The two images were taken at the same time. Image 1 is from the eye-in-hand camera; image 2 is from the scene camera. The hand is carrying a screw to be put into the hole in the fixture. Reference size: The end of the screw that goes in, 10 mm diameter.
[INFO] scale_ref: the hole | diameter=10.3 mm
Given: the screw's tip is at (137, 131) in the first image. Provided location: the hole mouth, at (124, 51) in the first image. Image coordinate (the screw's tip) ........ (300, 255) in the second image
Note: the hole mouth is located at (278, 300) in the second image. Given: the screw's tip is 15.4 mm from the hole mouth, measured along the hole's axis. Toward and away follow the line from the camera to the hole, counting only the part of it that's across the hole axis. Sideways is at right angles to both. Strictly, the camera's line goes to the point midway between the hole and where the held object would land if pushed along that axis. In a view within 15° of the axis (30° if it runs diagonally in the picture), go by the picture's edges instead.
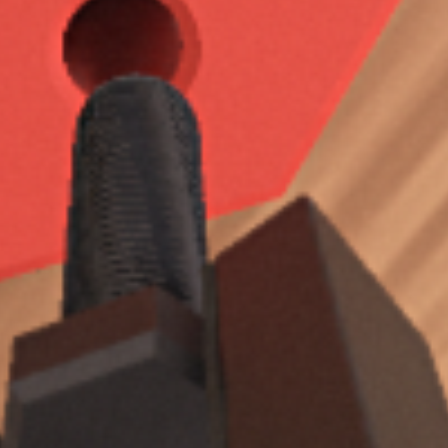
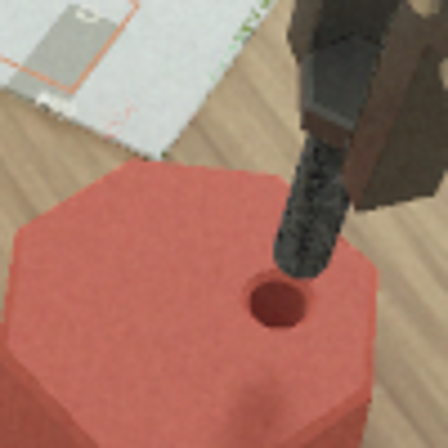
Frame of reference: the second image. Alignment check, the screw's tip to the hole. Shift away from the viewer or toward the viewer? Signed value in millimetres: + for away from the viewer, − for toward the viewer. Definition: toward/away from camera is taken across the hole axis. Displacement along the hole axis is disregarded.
1.1
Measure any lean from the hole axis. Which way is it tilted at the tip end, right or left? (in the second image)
left
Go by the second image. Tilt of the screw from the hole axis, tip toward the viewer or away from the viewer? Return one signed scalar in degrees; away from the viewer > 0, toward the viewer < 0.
7.5
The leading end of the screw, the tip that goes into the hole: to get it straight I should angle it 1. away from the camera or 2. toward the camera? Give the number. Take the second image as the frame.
2
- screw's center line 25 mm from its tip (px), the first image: (136, 261)
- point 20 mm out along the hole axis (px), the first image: (153, 114)
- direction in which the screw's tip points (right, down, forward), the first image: [-0.03, -0.48, 0.88]
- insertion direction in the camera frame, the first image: [-0.15, -0.40, 0.91]
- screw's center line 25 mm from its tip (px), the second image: (325, 181)
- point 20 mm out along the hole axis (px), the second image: (290, 231)
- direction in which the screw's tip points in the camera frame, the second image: [-0.05, 0.46, 0.89]
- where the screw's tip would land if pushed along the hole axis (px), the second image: (291, 308)
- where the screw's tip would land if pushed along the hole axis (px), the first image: (116, 81)
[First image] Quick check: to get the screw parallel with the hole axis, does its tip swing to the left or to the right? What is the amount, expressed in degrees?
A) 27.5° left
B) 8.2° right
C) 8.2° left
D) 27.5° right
C
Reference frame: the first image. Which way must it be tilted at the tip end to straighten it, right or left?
left
